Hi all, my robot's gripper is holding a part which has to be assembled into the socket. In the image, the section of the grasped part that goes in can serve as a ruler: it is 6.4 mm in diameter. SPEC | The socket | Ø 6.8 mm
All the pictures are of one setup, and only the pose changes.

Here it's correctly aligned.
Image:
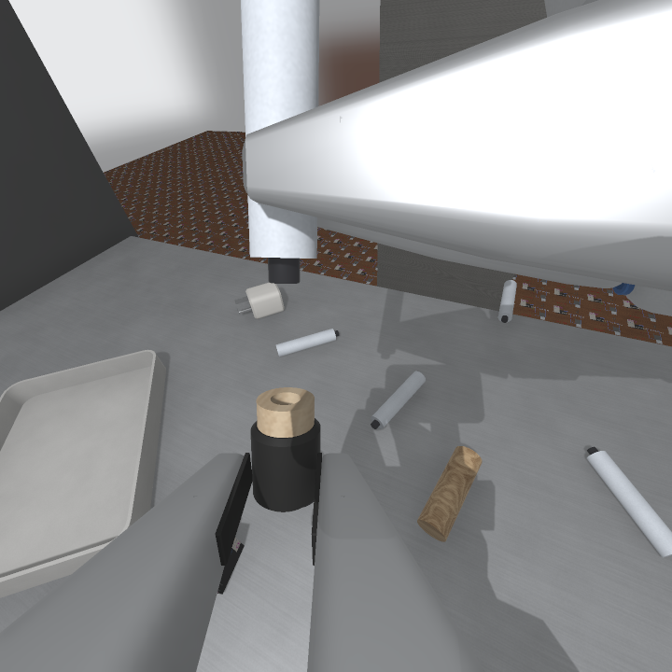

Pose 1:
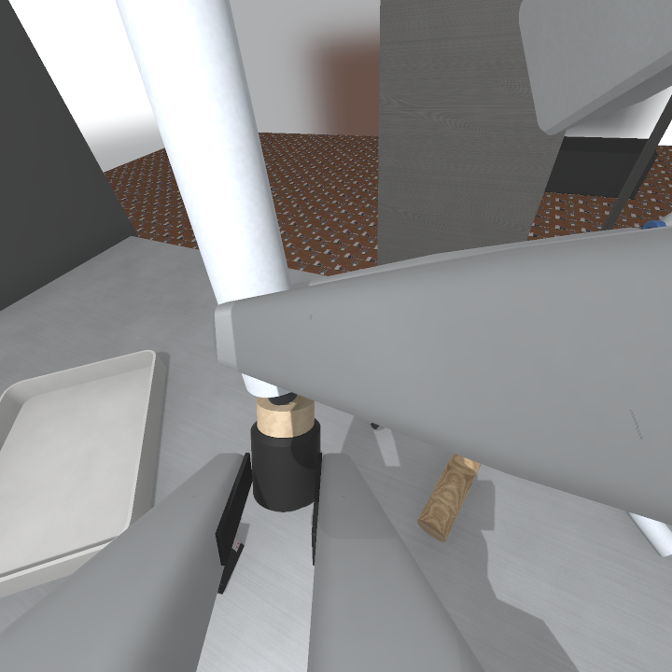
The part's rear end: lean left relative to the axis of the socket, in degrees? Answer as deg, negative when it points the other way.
12
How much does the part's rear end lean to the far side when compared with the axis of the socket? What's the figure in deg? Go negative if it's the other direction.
-13
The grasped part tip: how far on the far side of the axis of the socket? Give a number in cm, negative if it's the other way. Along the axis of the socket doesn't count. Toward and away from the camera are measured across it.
-0.31

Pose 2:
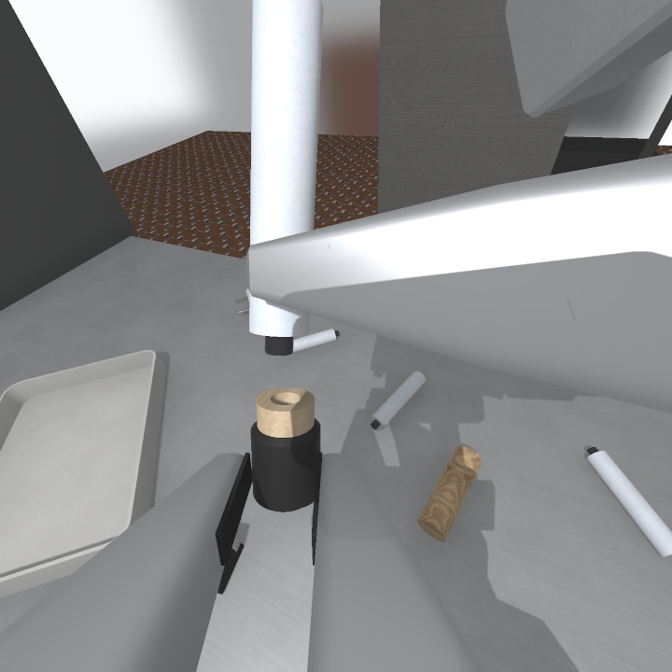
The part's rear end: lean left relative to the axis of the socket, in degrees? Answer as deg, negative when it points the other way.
-2
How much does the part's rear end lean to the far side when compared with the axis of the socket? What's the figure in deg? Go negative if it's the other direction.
2
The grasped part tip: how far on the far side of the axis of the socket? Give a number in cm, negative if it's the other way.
0.42

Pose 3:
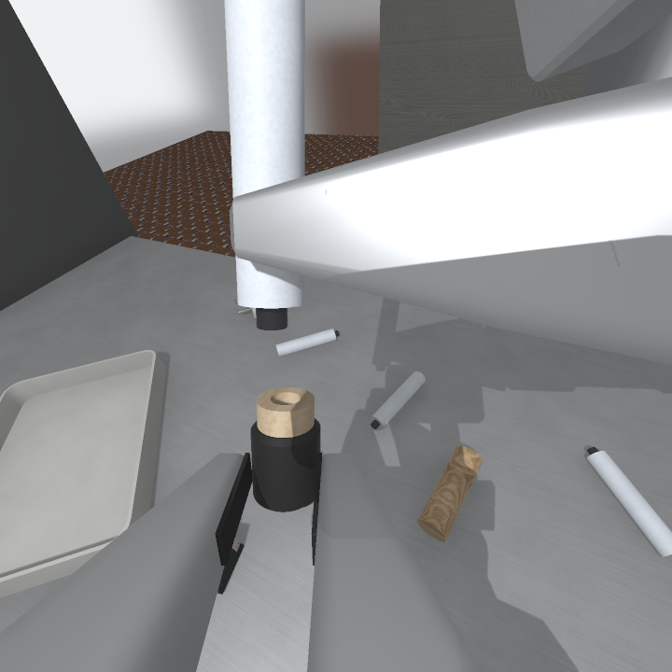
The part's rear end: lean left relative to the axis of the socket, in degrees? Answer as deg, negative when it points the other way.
0
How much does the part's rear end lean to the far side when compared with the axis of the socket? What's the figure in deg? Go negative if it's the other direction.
0
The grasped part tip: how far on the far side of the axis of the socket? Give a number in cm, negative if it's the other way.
-0.10
